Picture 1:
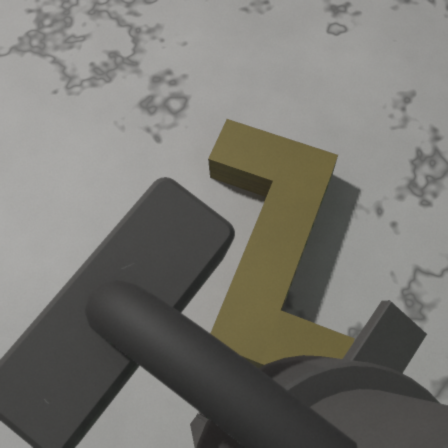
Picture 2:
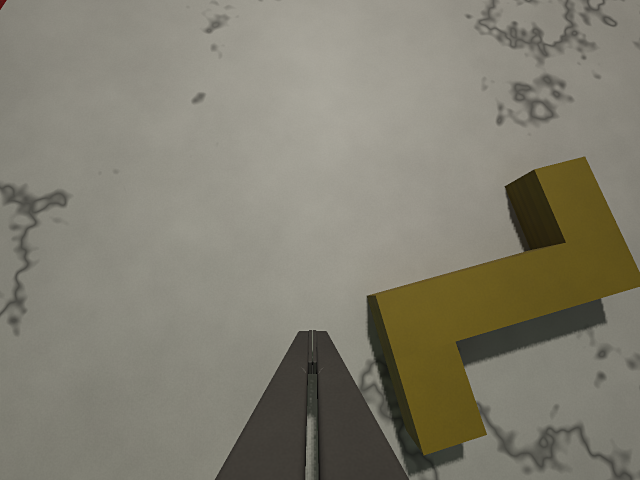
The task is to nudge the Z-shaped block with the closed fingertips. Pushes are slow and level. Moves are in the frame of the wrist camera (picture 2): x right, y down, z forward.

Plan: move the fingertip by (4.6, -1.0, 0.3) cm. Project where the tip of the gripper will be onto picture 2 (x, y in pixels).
(408, 313)

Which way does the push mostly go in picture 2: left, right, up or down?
right

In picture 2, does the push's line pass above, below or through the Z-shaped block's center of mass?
Through it

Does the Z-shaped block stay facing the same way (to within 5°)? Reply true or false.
true
